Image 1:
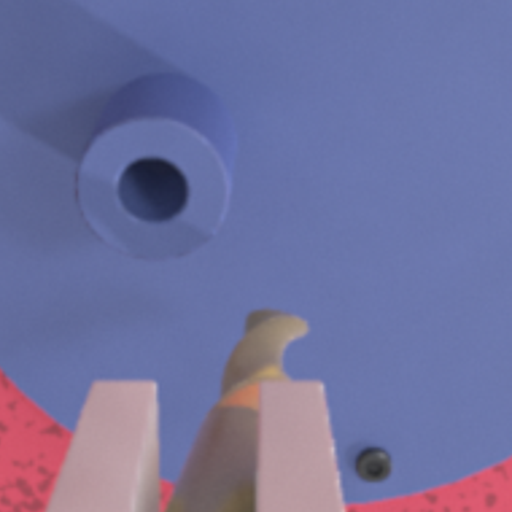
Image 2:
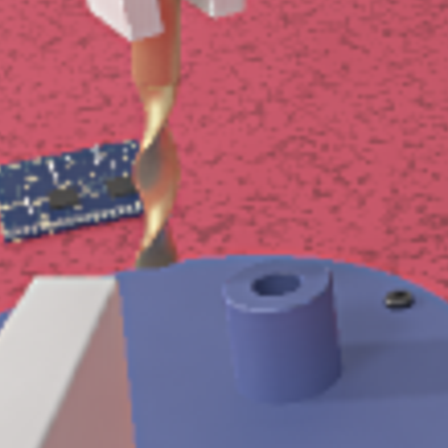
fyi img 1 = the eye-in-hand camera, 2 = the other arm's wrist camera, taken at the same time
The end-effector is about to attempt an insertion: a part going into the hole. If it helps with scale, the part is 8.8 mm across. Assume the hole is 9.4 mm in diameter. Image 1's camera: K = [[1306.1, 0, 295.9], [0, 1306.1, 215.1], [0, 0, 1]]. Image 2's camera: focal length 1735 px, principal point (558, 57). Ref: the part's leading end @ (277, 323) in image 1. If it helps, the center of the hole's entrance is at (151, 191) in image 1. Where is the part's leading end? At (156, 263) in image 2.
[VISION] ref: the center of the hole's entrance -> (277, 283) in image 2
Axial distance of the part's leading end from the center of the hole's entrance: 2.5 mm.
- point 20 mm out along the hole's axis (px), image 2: (265, 188)
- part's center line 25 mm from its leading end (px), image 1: (255, 389)
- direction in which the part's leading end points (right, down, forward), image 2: [-0.10, 0.89, 0.44]
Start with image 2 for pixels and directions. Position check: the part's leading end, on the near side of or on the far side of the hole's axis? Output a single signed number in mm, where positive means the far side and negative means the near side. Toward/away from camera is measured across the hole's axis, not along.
12
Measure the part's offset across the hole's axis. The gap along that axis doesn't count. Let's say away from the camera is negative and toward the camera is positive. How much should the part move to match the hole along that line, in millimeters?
+12 mm
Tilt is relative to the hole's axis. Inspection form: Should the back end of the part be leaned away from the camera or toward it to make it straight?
The back end should be leaned 7° away from the camera.
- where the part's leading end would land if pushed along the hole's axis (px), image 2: (158, 274)
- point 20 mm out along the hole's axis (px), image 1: (133, 252)
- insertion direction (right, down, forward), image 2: [0.06, 0.93, 0.36]
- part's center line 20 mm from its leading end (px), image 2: (156, 174)
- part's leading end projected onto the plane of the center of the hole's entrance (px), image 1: (277, 315)
